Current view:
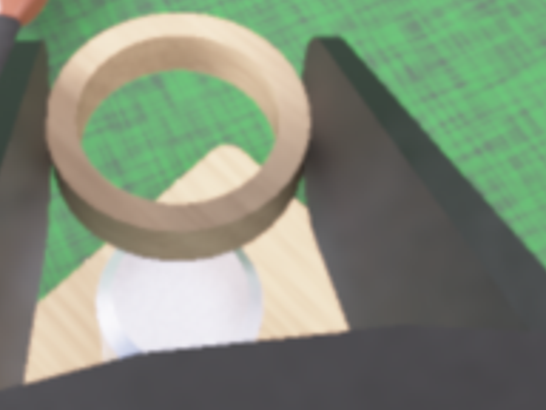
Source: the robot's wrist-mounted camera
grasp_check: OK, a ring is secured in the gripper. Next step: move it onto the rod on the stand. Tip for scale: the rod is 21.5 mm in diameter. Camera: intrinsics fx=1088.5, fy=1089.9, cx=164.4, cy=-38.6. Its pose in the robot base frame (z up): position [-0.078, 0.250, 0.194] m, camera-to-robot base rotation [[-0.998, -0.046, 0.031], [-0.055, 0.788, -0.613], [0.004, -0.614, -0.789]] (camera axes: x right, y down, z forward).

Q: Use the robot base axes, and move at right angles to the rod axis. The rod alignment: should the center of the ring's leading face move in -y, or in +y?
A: +y
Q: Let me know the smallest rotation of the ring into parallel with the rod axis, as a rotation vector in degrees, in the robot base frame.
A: [-5, -2, 0]
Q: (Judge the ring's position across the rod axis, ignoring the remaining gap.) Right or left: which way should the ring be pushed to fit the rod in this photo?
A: It should be pushed to the right.
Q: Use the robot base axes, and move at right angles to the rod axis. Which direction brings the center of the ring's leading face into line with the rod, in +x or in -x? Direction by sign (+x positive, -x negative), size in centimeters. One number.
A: -0.1
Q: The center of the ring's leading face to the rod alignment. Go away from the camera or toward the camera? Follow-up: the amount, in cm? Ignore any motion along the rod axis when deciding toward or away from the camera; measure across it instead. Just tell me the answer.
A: toward, 0.7 cm
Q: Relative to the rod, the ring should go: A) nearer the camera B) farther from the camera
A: A
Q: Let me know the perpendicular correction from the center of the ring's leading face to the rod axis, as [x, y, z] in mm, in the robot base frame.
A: [-1.0, 6.5, 0.0]
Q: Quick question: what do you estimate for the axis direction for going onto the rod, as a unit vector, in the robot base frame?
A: [0.00, 0.00, -1.00]
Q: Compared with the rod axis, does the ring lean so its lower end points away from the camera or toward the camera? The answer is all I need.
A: toward
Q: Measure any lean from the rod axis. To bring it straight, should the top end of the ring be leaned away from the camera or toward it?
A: Lean it 5 degrees toward the camera.
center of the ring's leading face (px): (178, 148)
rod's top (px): (180, 292)
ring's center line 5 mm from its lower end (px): (177, 122)
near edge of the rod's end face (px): (178, 361)
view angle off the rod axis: 21 degrees
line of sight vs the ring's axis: 34 degrees
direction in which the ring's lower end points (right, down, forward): [0.02, 0.69, 0.73]
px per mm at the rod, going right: 7.8
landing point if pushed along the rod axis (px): (175, 243)
